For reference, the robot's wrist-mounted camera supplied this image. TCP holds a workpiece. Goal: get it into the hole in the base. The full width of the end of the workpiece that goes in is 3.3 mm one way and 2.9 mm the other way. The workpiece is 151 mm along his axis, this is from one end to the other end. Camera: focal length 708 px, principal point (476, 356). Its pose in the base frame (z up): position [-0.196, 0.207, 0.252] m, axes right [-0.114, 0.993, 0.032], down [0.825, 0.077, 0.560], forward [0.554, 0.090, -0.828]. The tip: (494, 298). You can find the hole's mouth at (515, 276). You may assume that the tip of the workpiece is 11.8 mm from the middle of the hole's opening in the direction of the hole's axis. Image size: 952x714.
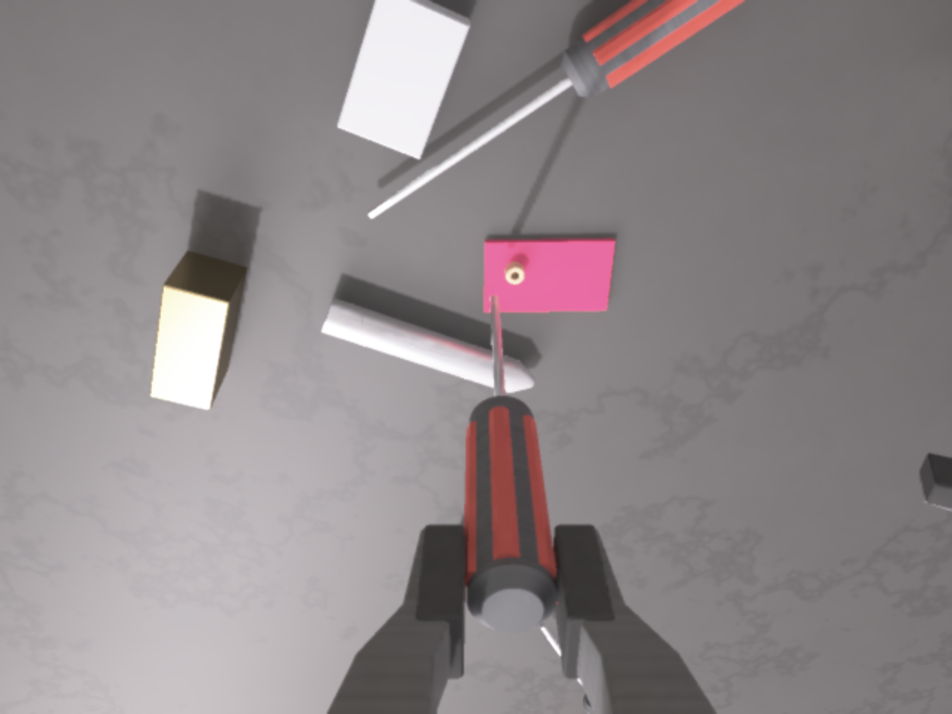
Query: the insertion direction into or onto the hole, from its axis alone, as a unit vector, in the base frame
[0.00, 0.00, -1.00]
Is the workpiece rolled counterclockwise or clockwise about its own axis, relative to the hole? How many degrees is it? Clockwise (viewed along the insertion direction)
Can't tell exactly from this view: probably between 21 degrees clockwise and 25 degrees counterclockwise. A closer look or another angle would help.
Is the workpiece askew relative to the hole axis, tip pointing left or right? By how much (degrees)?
1 degree right
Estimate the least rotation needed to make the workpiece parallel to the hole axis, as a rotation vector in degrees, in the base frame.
[-3, 6, 0]
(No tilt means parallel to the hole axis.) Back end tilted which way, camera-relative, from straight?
Toward the camera.
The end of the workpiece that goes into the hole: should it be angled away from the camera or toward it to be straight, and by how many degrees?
Toward the camera, 7°
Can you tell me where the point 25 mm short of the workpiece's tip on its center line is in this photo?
(495, 326)
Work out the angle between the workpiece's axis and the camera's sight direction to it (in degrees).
23
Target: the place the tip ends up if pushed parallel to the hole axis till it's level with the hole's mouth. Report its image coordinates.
(492, 283)
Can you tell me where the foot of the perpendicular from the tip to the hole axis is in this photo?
(517, 290)
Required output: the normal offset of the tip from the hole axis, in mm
9.3
